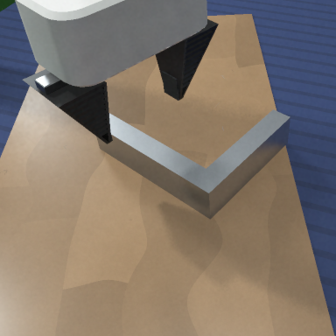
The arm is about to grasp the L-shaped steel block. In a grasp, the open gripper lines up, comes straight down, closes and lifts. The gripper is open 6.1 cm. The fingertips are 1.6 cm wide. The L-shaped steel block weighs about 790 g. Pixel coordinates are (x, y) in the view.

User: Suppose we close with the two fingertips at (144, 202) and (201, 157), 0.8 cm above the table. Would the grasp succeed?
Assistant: Yes.
